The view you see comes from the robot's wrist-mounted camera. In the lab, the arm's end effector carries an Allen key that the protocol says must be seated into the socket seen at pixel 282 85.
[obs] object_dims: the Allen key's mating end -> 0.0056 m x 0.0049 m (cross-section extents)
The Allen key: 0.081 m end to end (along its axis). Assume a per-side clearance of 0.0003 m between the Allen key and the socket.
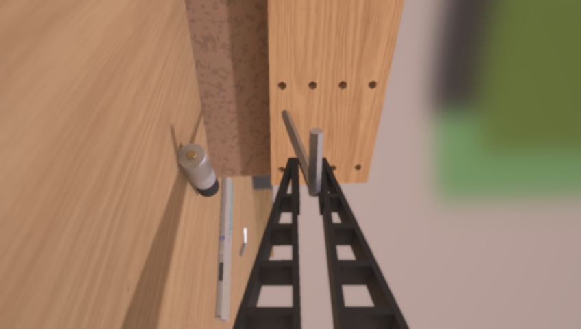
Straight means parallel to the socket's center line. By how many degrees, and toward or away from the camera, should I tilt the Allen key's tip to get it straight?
3 degrees, toward the camera.
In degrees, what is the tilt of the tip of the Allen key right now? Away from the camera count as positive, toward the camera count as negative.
+3°
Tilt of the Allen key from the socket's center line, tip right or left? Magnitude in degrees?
left, 6°
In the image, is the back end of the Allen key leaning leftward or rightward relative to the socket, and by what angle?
Rightward, 6°
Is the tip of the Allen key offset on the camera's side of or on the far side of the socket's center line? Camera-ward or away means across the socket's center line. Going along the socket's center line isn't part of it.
far side
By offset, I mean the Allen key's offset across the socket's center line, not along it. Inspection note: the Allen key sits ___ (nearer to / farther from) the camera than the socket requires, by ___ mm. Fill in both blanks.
Farther from, 9.1 mm
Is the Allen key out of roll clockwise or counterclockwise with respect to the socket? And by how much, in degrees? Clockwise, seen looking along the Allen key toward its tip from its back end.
Can't tell exactly from this view: probably between 19° clockwise and 11° counterclockwise. I'd look again from closer, or from another side.
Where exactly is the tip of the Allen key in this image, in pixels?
(285, 113)
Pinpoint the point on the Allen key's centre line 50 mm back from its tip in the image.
(301, 154)
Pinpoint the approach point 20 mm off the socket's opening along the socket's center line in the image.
(283, 99)
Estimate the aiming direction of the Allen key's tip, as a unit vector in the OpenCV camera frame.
[-0.17, -0.54, 0.83]
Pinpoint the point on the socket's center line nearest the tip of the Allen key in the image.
(283, 99)
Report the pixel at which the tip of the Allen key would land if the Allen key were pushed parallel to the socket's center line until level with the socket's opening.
(283, 98)
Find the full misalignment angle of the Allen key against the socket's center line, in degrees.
7°
